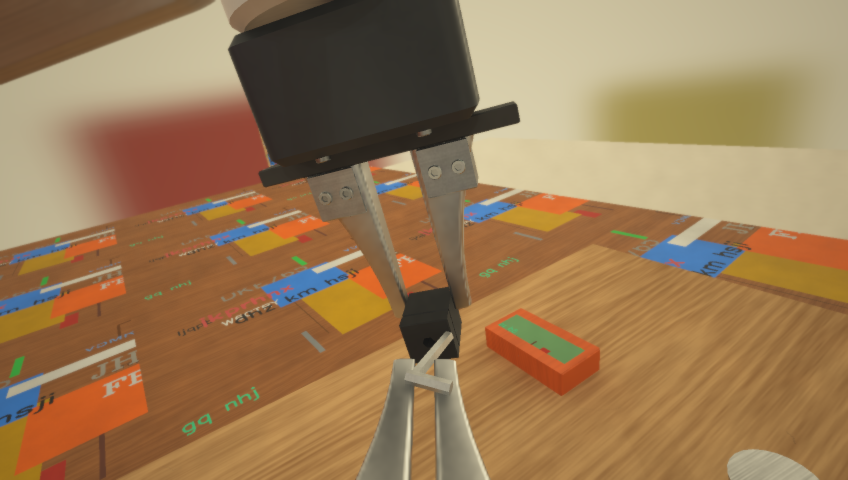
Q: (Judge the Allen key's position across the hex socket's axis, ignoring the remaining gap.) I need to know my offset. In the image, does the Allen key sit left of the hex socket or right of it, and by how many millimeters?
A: Right of it, 6.4 mm
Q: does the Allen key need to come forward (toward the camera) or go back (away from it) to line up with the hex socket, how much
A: back, 4.8 mm
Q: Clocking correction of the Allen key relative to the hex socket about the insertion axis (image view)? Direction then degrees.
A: CCW 16 deg
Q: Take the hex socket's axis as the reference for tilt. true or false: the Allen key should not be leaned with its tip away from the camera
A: true
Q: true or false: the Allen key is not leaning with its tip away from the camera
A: false
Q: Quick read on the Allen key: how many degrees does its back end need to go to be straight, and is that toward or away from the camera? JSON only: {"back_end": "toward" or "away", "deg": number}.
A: {"back_end": "away", "deg": 11}
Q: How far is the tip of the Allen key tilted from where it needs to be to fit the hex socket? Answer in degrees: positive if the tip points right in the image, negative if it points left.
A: +15°
